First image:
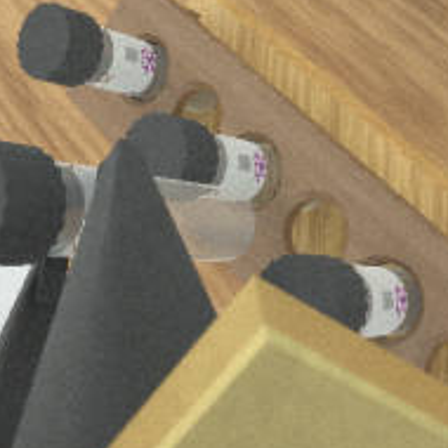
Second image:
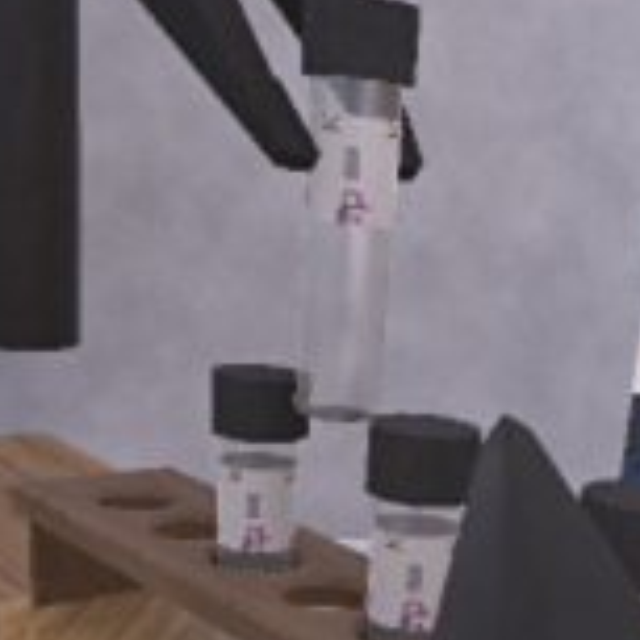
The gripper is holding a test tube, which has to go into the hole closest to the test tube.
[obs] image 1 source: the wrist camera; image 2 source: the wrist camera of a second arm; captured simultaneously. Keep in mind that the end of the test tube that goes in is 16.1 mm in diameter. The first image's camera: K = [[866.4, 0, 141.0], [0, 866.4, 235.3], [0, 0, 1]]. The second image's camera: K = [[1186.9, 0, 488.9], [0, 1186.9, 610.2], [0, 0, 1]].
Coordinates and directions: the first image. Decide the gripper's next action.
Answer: It's lined up and straight, so push it straight in.
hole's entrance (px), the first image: [310, 233]
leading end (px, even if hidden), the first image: [226, 225]
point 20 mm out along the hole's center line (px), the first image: [267, 228]
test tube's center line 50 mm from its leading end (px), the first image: [62, 209]
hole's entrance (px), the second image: [326, 591]
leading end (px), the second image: [337, 413]
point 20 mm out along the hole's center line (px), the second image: [332, 496]
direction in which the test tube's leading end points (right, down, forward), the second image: [-0.11, 0.93, 0.35]
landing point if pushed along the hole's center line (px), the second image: [326, 591]
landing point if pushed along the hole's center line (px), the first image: [310, 233]
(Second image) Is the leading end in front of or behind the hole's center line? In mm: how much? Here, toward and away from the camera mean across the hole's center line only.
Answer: 0.0 mm
